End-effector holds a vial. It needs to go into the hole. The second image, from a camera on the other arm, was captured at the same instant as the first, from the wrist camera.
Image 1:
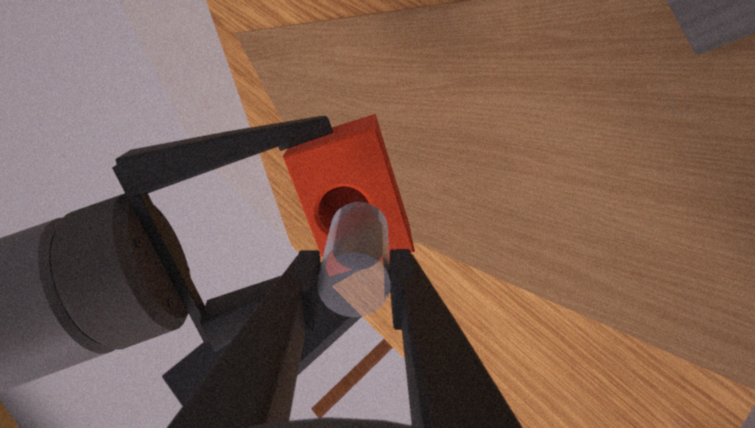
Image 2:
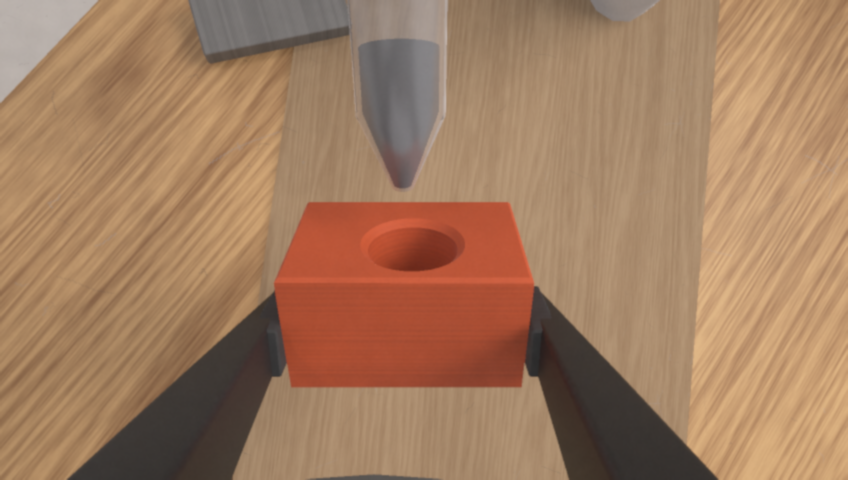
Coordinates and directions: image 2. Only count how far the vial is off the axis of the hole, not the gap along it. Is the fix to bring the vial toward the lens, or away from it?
Toward the lens, 10 mm.
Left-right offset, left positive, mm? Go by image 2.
3 mm
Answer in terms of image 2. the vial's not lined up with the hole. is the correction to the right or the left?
to the right
